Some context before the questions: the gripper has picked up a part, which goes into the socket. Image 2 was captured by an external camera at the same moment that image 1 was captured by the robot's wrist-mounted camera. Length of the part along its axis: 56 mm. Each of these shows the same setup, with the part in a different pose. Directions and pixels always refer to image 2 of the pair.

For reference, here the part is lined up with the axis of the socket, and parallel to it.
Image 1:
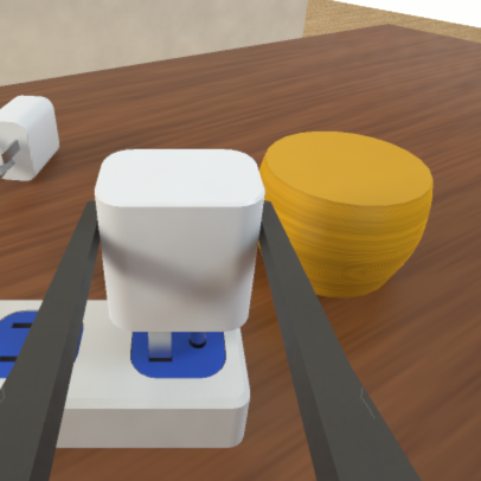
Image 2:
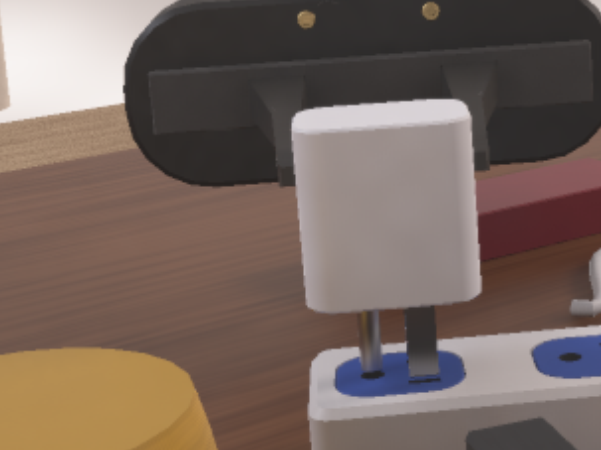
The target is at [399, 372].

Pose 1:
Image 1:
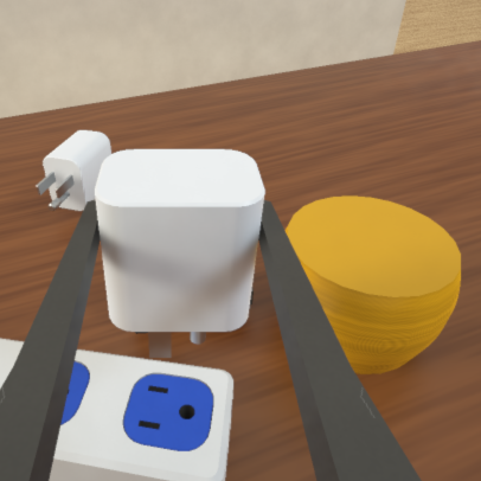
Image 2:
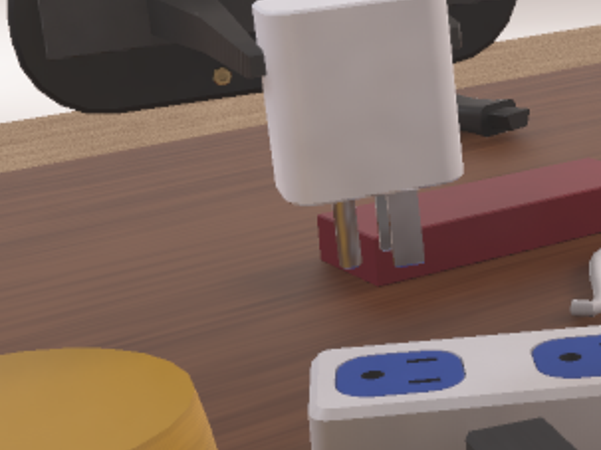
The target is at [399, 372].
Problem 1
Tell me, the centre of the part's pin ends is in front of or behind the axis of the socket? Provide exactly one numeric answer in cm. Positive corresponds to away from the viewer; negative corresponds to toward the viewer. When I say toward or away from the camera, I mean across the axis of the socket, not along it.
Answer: -0.65

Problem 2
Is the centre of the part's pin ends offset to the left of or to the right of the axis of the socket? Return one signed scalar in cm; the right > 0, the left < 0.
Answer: -0.27

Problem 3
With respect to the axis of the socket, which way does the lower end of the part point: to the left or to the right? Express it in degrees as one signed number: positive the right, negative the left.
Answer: 2.1

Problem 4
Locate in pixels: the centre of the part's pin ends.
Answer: [378, 261]

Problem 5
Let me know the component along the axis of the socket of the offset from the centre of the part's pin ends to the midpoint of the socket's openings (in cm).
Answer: 2.74

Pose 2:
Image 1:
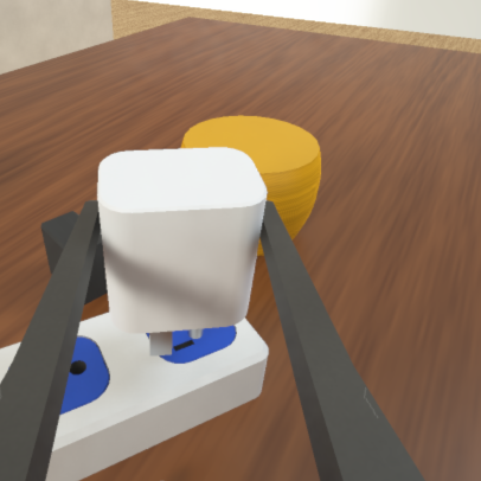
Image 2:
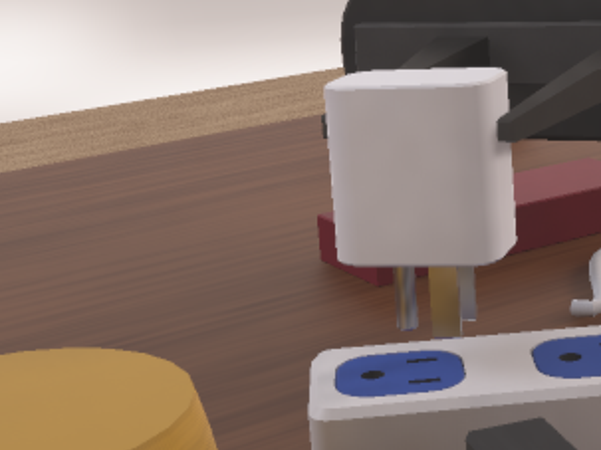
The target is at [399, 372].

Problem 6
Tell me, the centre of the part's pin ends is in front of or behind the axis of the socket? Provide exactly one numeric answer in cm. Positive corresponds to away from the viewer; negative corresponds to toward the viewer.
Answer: 0.72

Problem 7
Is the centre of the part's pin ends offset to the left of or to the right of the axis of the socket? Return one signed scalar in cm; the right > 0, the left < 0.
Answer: 0.80

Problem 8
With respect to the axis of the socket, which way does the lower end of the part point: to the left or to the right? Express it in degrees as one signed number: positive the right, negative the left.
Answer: -0.1

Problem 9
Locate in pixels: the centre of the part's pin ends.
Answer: [433, 328]

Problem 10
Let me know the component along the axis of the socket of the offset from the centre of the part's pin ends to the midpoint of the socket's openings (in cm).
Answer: 0.70

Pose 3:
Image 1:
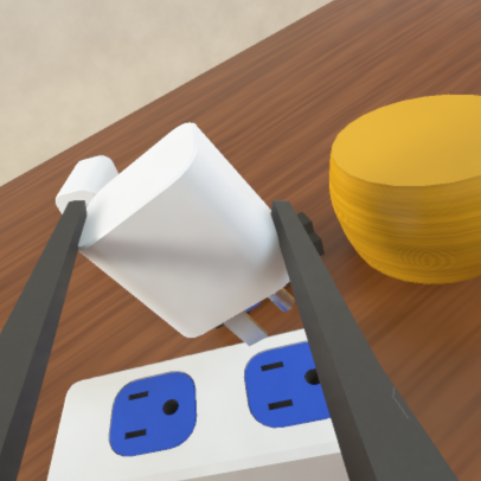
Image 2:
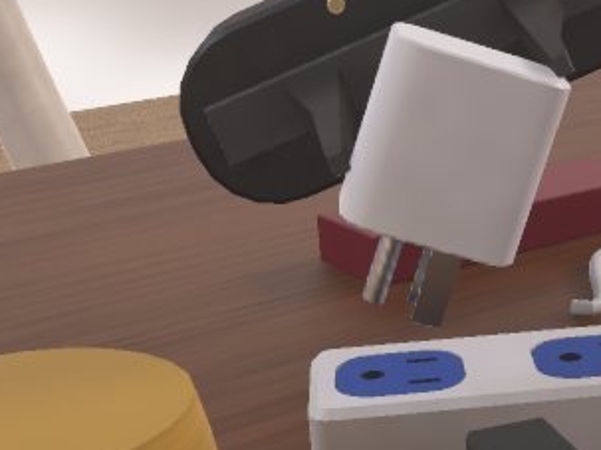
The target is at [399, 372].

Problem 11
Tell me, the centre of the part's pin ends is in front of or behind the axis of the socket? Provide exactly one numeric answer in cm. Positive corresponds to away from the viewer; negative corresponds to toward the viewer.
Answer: -0.99

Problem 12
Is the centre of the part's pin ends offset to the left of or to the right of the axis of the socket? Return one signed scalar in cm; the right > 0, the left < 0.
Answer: 0.09

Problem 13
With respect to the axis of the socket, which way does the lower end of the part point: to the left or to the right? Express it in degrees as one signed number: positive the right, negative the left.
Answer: -21.2

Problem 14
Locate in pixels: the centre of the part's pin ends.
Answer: [399, 308]

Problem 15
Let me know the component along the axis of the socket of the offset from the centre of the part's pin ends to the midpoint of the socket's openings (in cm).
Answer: 1.78

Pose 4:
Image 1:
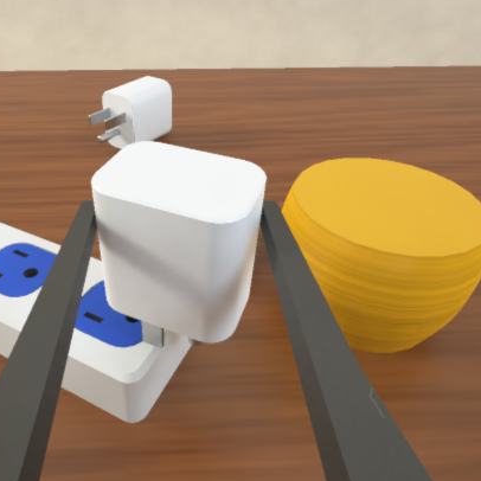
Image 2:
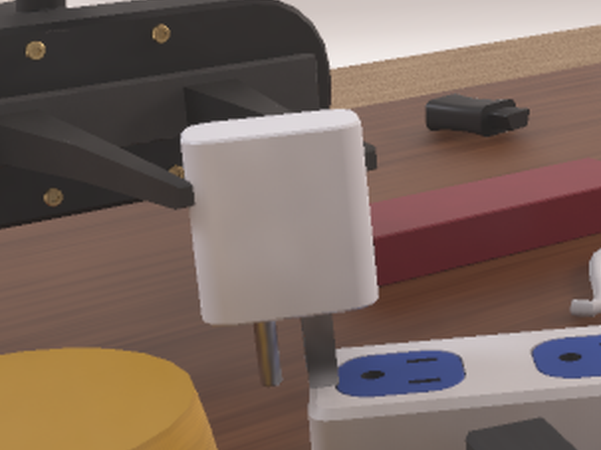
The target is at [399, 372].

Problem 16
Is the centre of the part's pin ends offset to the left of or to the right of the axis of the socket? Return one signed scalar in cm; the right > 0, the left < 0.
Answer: -2.18

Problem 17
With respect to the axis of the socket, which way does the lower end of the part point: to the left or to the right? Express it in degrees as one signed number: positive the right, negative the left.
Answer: 1.2

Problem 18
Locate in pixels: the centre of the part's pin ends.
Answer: [298, 380]

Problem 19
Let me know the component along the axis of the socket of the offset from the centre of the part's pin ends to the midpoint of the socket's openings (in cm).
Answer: 0.04

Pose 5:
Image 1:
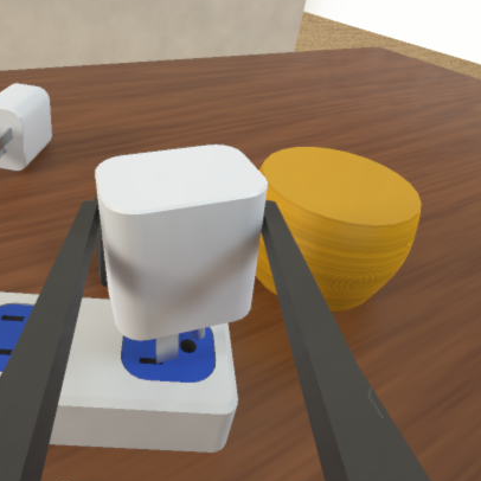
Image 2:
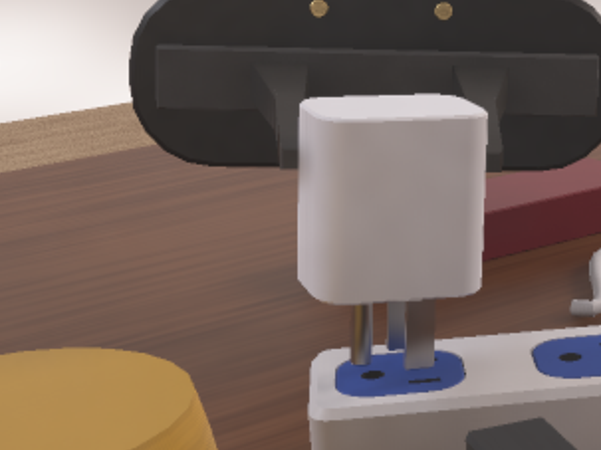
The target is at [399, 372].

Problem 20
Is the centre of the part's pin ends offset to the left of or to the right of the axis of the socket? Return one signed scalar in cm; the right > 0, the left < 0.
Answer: -0.26

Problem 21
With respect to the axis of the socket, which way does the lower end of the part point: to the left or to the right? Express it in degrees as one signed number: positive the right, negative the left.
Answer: -5.5

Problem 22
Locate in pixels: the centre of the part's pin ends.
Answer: [386, 360]

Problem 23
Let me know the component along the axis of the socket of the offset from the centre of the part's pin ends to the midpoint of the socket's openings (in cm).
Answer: 0.29
